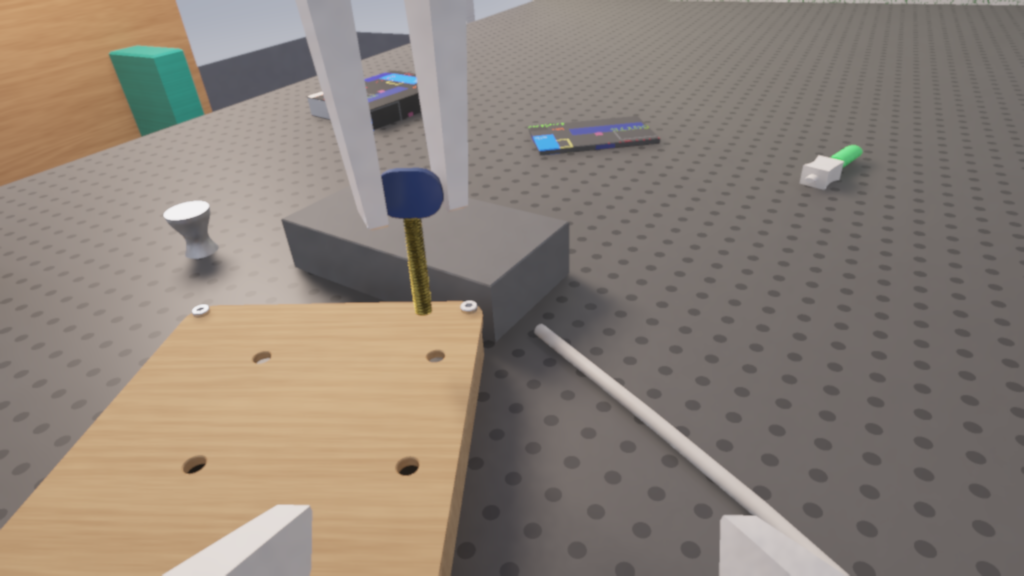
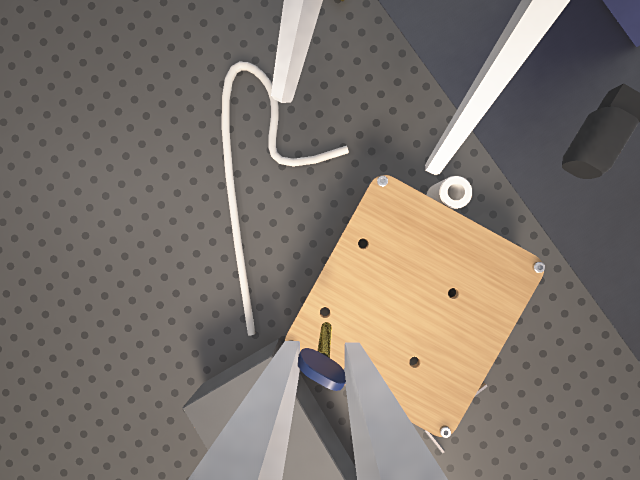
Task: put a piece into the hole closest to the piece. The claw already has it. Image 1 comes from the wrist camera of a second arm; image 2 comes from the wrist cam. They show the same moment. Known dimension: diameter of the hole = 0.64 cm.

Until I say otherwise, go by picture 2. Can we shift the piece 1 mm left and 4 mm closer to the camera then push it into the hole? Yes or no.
No. Tilt the piece's rear end 3 degrees right and 4 degrees closer to the camera, pivoting on its tip. Then make that move, and slide it straight in.
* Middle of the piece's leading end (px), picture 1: (423, 312)
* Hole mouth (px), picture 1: (435, 355)
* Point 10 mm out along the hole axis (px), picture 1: (432, 332)
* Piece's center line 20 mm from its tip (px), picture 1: (417, 257)
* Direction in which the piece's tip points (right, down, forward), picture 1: [0.04, 0.88, 0.46]
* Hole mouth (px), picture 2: (325, 312)
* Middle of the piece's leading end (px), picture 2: (326, 326)
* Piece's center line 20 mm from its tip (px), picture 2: (324, 343)
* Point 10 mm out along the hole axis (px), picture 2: (325, 317)
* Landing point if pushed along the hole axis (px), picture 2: (326, 318)
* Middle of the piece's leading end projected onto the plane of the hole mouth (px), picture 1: (430, 351)
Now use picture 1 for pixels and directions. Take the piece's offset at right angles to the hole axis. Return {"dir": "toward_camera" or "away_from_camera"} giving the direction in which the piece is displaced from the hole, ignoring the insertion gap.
{"dir": "away_from_camera"}
